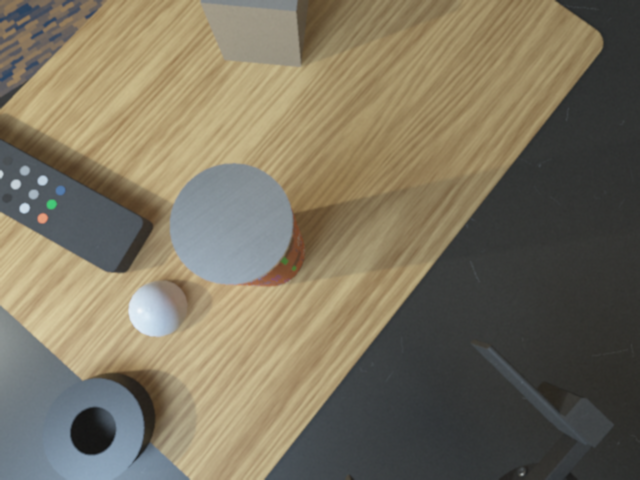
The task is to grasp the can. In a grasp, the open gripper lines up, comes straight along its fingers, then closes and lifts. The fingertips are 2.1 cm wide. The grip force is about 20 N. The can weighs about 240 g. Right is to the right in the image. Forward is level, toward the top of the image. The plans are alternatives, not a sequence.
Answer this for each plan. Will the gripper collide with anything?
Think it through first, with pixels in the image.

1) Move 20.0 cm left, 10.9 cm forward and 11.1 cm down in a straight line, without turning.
Path of the gripper's tip: [415, 413] to [129, 227]
Height above the table: 10.3 cm to -0.8 cm
After 11.5 cm, a finger hits the can at [299, 253].
Answer: Yes.

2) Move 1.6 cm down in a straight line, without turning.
Path of the gripper's tip: [415, 413] to [408, 403]
Height above the table: 10.3 cm to 8.7 cm
Nothing is in the way.
Answer: No.

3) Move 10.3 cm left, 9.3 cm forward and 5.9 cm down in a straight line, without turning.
Path of the gripper's tip: [415, 413] to [233, 237]
Height above the table: 10.3 cm to 4.4 cm
Nothing is in the way.
Answer: No.

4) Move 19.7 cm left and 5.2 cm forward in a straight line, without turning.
Path of the gripper's tip: [415, 413] to [18, 304]
Height above the table: 10.3 cm to 10.3 cm
After 11.4 cm, a finger hits the can at [256, 282].
Answer: Yes.
